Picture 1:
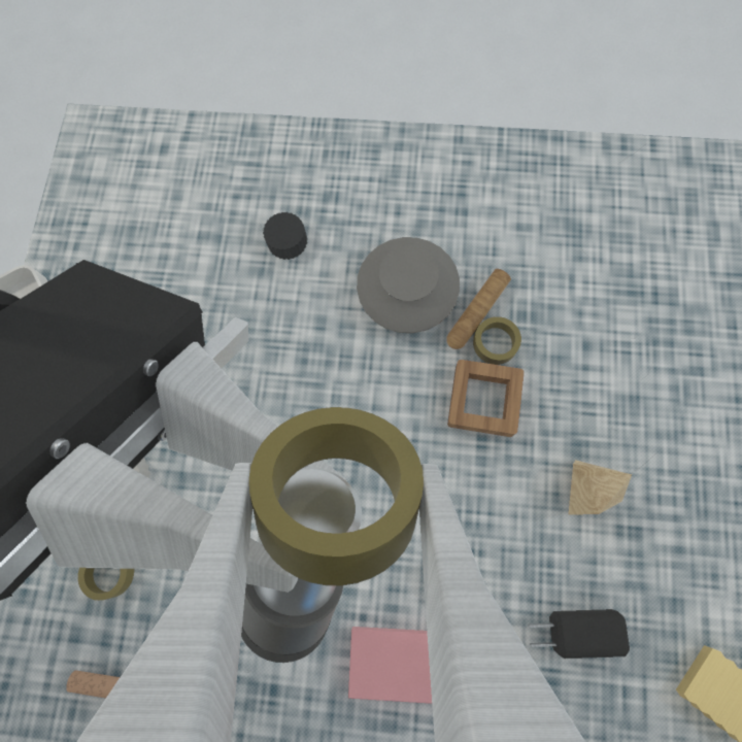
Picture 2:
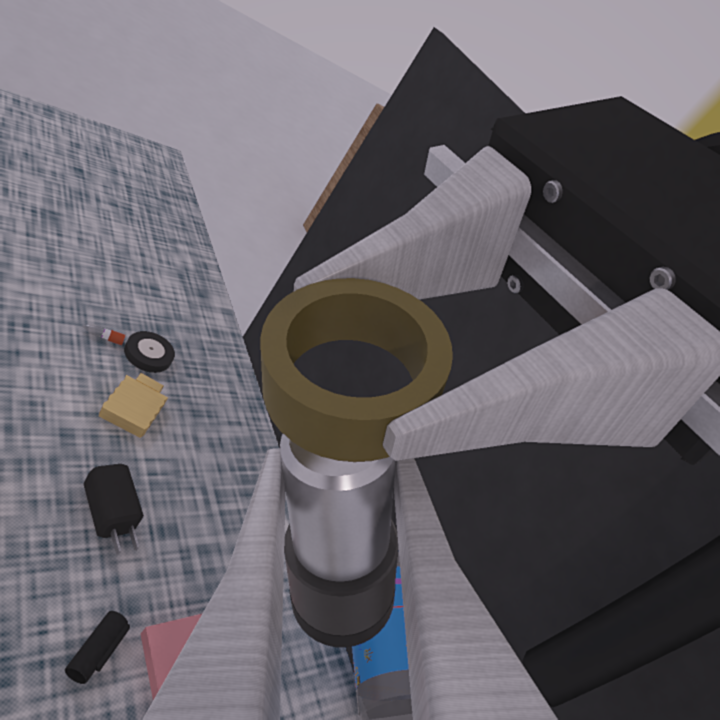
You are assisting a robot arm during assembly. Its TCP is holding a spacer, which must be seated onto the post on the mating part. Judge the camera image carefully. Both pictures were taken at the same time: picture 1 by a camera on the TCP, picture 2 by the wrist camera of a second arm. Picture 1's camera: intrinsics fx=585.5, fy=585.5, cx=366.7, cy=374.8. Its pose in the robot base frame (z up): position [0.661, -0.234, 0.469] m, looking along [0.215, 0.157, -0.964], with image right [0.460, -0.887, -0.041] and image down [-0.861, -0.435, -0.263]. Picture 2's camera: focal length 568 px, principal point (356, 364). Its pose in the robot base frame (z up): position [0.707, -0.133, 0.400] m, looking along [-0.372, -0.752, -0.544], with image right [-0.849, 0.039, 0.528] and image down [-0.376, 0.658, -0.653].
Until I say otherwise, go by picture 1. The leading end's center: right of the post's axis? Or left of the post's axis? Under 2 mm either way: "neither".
right

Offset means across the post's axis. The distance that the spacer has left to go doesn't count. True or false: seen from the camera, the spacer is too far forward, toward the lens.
True

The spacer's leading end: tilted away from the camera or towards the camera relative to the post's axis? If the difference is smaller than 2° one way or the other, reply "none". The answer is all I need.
away

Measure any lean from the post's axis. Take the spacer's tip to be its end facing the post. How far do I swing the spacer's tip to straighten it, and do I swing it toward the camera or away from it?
3°, toward the camera

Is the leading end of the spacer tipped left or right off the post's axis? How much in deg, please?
9° right
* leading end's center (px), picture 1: (336, 508)
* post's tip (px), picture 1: (313, 504)
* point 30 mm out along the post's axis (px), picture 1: (334, 430)
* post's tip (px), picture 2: (338, 436)
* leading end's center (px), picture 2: (351, 386)
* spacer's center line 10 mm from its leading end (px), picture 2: (355, 355)
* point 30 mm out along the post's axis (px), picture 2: (335, 324)
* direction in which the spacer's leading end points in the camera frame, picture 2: [-0.10, 0.65, 0.75]
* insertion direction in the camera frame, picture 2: [0.00, 0.75, 0.66]
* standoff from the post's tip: 8.5 mm
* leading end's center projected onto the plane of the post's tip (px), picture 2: (351, 414)
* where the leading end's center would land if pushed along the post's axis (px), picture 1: (330, 526)
